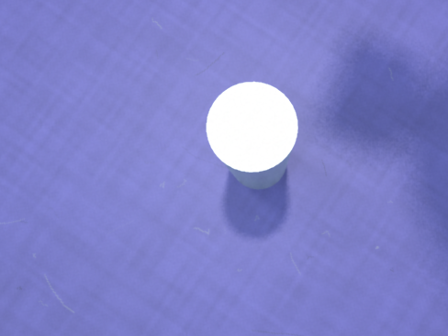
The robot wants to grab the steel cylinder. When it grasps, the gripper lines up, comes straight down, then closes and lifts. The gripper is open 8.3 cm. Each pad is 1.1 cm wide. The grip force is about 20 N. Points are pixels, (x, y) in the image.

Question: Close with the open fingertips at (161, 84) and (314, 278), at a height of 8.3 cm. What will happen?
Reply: A finger catches its edge, and pushes it aside.
